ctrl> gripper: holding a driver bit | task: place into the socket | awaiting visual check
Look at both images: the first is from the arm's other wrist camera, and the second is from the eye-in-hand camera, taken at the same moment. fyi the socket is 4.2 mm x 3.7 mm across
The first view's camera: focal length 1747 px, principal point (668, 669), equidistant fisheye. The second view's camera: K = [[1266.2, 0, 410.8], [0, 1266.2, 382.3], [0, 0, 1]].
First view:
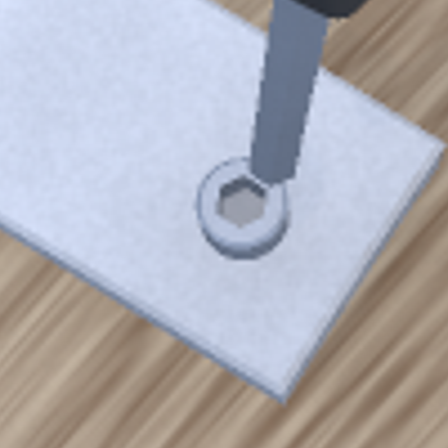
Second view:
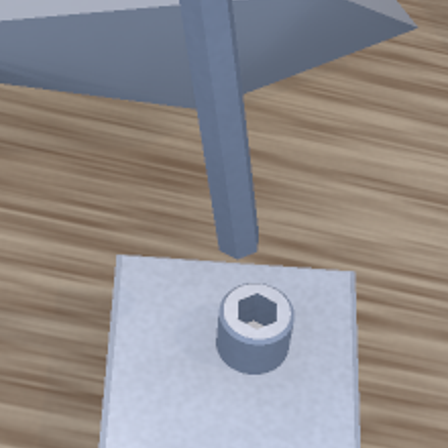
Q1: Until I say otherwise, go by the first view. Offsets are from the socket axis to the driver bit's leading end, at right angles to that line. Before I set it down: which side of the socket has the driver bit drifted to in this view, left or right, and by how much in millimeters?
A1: Right, 2.5 millimeters
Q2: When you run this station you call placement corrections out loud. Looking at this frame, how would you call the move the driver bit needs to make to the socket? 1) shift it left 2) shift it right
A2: 1
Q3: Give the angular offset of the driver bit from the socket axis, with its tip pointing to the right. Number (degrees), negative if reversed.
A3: -5
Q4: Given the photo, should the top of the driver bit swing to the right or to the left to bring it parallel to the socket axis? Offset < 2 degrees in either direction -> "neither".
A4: Left
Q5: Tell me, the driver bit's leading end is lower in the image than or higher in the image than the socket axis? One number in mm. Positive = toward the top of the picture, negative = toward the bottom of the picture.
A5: 1.1
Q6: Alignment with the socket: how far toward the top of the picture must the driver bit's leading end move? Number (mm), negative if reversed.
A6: -1.1
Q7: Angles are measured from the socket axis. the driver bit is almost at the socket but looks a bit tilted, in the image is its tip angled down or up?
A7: its tip is angled down.
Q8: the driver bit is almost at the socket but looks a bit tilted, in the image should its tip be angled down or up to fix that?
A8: its tip should be angled up.
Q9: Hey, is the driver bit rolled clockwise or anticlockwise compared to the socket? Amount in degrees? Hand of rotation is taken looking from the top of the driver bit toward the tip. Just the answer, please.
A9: 4 degrees clockwise
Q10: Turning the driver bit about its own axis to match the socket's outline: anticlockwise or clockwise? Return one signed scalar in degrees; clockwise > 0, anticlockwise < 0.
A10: -4
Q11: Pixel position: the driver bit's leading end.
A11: (272, 163)
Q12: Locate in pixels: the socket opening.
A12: (241, 201)
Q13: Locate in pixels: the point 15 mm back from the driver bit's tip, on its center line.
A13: (287, 82)
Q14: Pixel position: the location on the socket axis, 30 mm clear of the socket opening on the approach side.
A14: (222, 98)
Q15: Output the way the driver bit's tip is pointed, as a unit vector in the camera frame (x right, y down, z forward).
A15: [-0.28, 0.07, 0.96]
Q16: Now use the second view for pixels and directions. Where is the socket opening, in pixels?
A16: (257, 311)
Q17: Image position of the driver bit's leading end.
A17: (239, 244)
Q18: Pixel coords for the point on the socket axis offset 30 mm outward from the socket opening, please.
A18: (289, 85)
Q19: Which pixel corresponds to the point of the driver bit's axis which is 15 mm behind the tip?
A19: (223, 128)
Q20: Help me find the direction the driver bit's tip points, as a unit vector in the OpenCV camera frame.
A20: [-0.03, 0.52, 0.85]
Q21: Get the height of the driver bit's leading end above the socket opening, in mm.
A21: 8.1
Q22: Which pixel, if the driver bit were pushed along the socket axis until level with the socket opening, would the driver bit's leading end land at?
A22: (233, 296)
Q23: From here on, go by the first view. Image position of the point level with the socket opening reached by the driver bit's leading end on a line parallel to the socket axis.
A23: (275, 187)
